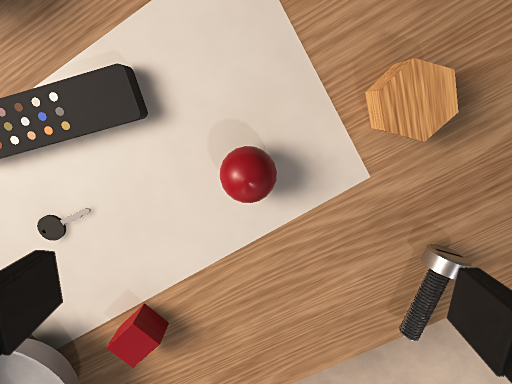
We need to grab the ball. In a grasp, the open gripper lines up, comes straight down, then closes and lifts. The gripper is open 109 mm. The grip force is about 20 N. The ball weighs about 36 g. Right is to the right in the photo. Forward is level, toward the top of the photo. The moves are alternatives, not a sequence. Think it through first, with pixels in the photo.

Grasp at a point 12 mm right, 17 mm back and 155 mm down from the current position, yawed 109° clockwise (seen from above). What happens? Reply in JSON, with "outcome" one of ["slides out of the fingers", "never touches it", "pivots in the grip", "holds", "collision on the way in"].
Open fingertips: (249, 250) and (301, 125)
Their height above the table: 48 mm
Way in: clear.
Between the pads: nothing. They close 4 mm short of it.
Answer: {"outcome": "never touches it"}

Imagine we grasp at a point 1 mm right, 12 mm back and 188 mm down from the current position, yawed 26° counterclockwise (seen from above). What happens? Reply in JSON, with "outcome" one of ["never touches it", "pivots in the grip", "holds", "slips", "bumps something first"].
Open fingertips: (204, 199) and (318, 151)
Their height above the table: 15 mm
Way in: clear.
The fingers overlap it by 33 mm from their tips.
Width at the pads: 48 mm
Once gripped, the pads press on it head-on.
Weight: about 36 g
Center of mass: (248, 174), 7 mm horizontally from the middle of where it's gripped
The pads can hold that.
Answer: {"outcome": "holds"}

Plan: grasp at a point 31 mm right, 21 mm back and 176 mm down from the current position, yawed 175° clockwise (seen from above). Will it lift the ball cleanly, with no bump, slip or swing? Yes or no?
Open fingertips: (231, 192) and (359, 186)
Their height above the table: 27 mm
Way in: a finger hits the ball at (228, 188).
Answer: No

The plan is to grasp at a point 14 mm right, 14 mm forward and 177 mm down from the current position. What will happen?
Open fingertips: (210, 145) and (342, 150)
Their height above the table: 26 mm
Way in: clear.
The fingers overlap it by 17 mm from their tips.
They only catch its edge, so the first finger pushes it aside.
Answer: A finger catches its edge, and pushes it aside.

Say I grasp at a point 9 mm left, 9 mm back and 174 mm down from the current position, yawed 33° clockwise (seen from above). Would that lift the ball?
Open fingertips: (193, 137) and (300, 211)
Their height above the table: 29 mm
Way in: clear.
The fingers overlap it by 19 mm from their tips.
Width at the pads: 46 mm
Once gripped, the pads press on it about 10° from head-on.
Weight: about 36 g
Center of mass: (248, 174), 1 mm horizontally from the middle of where it's gripped
The pads can hold that.
Answer: Yes

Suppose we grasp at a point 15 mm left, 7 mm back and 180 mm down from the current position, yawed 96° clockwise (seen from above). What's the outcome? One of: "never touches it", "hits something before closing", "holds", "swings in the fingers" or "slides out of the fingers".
Open fingertips: (233, 230) and (250, 106)
Their height above the table: 23 mm
Way in: clear.
The fingers overlap it by 25 mm from their tips.
Width at the pads: 48 mm
Once gripped, the pads press on it head-on.
Weight: about 36 g
Center of mass: (248, 174), 6 mm horizontally from the middle of where it's gripped
The pads can hold that.
Answer: holds
